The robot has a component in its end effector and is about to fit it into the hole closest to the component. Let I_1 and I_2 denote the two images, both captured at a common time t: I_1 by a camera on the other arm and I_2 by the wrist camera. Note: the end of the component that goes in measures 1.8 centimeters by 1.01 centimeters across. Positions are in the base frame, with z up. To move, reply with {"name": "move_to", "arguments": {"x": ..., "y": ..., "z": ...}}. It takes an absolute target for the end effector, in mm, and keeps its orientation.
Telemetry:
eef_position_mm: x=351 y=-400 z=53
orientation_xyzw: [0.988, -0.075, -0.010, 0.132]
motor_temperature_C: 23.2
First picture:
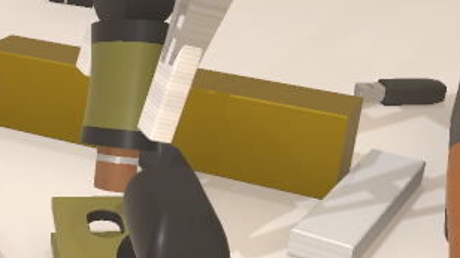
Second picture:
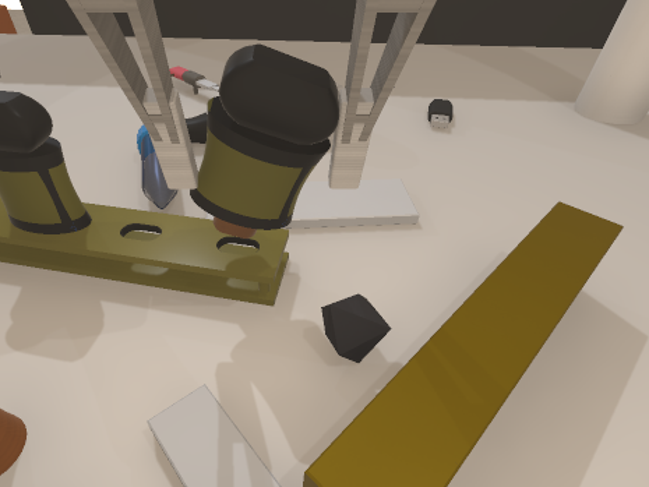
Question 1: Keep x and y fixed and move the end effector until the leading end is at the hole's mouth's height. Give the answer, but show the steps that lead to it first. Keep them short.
Now at x=351 y=-400 z=53
Move by x=0 y=0 z=-12
x: 351 + 0 = 351
y: -400 + 0 = -400
z: 53 - 12 = 41
So: {"name": "move_to", "arguments": {"x": 351, "y": -400, "z": 41}}

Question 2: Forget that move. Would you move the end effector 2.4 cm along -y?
{"name": "move_to", "arguments": {"x": 351, "y": -424, "z": 53}}
